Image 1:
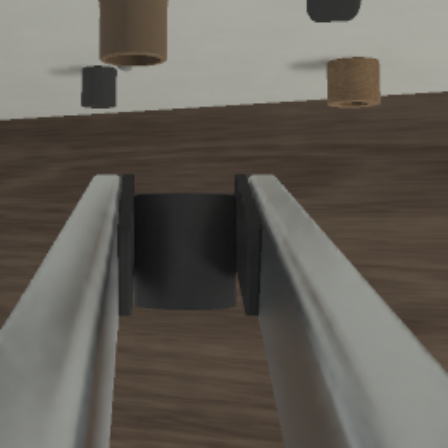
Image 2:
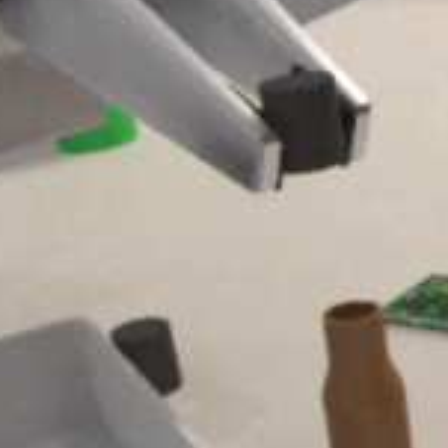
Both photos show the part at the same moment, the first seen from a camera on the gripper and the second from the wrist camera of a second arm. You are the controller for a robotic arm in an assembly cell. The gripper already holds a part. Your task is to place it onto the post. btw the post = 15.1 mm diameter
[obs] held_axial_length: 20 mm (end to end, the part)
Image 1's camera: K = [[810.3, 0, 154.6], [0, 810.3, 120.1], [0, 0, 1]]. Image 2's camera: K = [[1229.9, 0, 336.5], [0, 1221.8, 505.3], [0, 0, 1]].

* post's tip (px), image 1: (133, 60)
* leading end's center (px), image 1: (184, 194)
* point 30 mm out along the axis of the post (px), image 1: (132, 196)
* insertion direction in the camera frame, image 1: [0.00, -0.99, 0.12]
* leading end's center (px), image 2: (308, 163)
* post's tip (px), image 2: (351, 311)
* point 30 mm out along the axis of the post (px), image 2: (334, 191)
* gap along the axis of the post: 30.4 mm
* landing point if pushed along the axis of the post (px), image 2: (326, 278)
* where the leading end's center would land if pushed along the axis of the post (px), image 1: (184, 35)
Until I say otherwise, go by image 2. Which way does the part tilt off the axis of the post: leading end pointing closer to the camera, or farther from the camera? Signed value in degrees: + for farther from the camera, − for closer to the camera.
0
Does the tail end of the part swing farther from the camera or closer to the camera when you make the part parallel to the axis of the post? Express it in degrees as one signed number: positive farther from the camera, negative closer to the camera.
0
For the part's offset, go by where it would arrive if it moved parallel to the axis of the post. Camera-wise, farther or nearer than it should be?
Farther
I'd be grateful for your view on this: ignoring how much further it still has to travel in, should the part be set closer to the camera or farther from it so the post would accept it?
closer
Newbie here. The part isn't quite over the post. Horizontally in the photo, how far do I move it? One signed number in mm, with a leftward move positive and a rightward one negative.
-5.2 mm
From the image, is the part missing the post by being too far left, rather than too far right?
Yes
